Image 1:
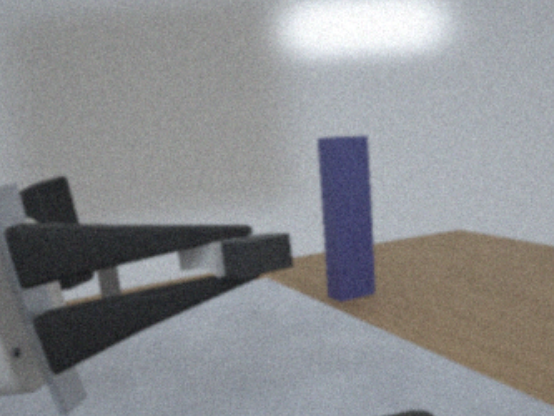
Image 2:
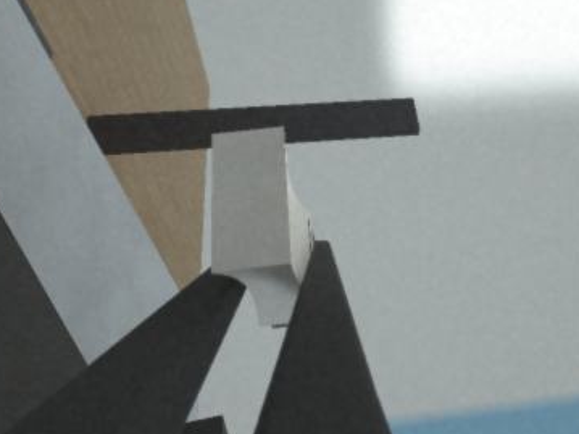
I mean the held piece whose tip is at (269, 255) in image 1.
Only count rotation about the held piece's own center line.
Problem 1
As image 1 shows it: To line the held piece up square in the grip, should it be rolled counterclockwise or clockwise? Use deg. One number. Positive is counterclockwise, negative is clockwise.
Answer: 7.3
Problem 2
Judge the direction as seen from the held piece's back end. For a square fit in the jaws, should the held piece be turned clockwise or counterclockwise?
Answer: Clockwise
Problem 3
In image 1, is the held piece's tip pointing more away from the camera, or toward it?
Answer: Toward
